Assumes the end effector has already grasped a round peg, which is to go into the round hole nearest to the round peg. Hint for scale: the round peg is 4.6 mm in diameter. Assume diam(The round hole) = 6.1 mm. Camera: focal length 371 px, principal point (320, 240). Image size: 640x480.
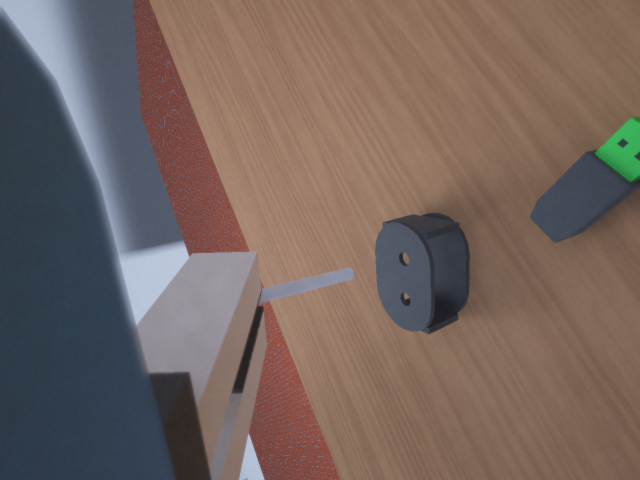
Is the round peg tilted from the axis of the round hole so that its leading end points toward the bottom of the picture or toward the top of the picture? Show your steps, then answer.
Leading end at (352, 272)
30 mm back along its center line: (281, 290)
If it were straight, that would be at (282, 296)
The difference has a component of 5.1 px toward the top of the picture
At about 2.93 px/mm, that's 5.1 / 2.93 = 1.7 mm
Its back end leans asin(1.7 / 30) = 3° that way, so its leading end points toward the bottom of the picture
So: Down
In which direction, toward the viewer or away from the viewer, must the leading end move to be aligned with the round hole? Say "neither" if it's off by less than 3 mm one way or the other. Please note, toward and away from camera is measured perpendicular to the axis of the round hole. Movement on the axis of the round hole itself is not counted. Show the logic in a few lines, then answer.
Leading end at (352, 272), round hole at (403, 259)
Gap along the axis ≈ 27.3 mm
Pushed straight in, it lands at (404, 255)
Its miss has a component of 2.2 px toward the viewer
Scale that way ≈ 1.57 px/mm
Offset = 2.2 / 1.57 = 1.4 mm
So: neither
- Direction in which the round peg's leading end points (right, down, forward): [0.85, -0.16, 0.51]
